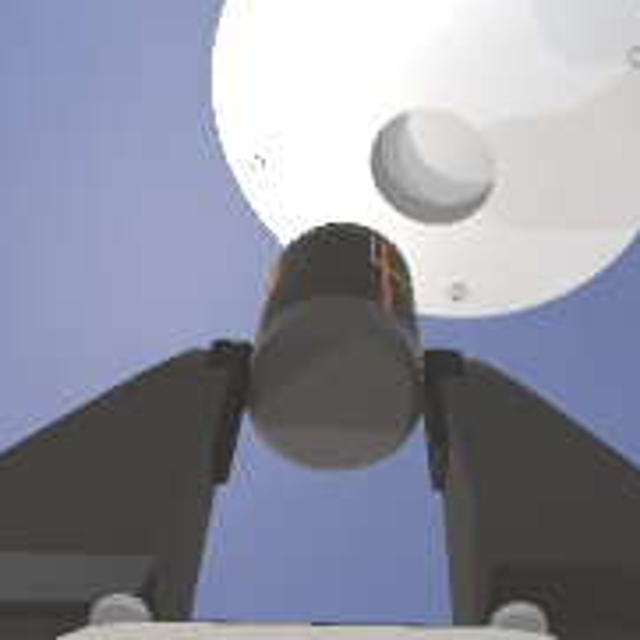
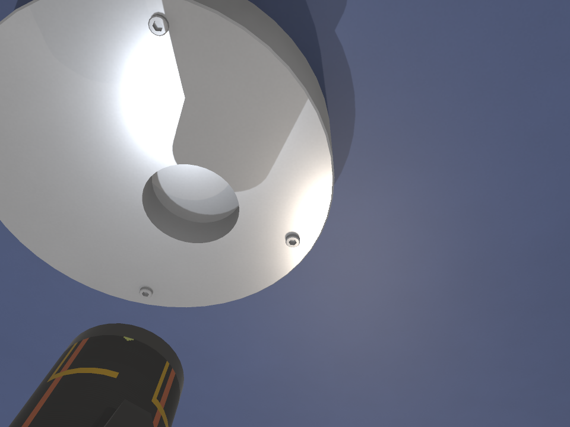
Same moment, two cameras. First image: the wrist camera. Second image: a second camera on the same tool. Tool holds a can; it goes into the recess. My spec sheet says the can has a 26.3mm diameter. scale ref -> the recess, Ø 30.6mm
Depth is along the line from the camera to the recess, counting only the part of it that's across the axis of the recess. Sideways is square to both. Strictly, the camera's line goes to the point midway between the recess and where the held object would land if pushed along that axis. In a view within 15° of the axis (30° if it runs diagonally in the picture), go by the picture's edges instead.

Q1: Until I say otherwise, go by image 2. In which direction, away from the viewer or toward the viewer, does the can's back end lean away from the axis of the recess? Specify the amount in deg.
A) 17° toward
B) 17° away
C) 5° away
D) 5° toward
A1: A
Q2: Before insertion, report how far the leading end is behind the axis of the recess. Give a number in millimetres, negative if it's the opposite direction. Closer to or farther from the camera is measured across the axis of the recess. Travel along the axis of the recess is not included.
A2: 5.3
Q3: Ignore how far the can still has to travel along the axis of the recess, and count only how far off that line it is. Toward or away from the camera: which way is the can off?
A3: Away from the camera
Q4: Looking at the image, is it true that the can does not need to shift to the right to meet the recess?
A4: No
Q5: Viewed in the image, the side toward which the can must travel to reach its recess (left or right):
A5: Right
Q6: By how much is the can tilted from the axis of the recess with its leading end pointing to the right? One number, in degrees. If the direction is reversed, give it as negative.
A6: 5
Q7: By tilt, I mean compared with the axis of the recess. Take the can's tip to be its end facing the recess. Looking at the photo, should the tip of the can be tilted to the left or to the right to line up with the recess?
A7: To the left.
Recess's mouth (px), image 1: [431, 168]
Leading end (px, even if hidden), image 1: [341, 284]
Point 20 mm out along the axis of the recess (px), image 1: [412, 205]
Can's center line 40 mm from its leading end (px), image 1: [335, 396]
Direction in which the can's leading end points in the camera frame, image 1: [-0.06, -0.28, 0.96]
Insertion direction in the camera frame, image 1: [0.21, -0.40, 0.89]
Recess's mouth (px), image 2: [190, 206]
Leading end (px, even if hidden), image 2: [126, 369]
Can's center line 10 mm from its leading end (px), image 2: [110, 401]
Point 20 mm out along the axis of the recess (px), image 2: [176, 247]
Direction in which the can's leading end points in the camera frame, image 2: [0.00, -0.33, 0.94]
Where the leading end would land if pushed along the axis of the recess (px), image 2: [181, 216]
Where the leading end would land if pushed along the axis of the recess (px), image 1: [408, 164]
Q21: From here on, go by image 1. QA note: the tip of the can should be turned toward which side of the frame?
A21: Right
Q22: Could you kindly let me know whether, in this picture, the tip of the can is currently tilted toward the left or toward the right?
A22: The tip is tilted toward the left.
